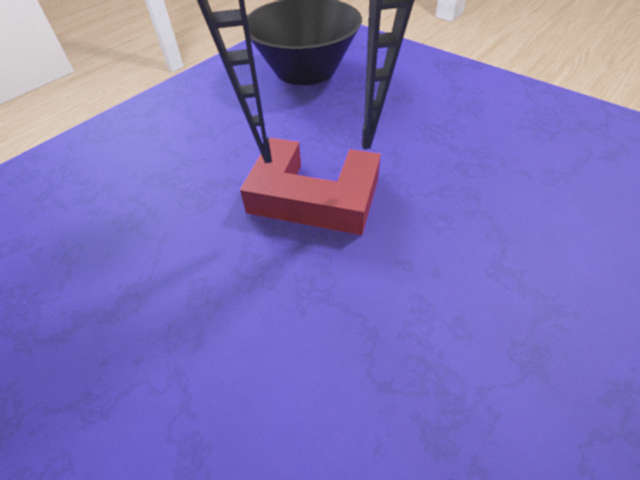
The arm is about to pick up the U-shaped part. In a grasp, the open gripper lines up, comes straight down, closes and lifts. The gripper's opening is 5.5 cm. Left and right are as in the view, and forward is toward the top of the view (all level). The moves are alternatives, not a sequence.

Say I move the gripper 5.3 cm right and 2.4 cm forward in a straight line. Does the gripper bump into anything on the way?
No.

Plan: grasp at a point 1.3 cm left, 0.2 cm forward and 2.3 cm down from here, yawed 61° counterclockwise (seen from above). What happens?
The fingers miss it, and close on air.

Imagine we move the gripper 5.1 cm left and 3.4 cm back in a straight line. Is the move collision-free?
Yes
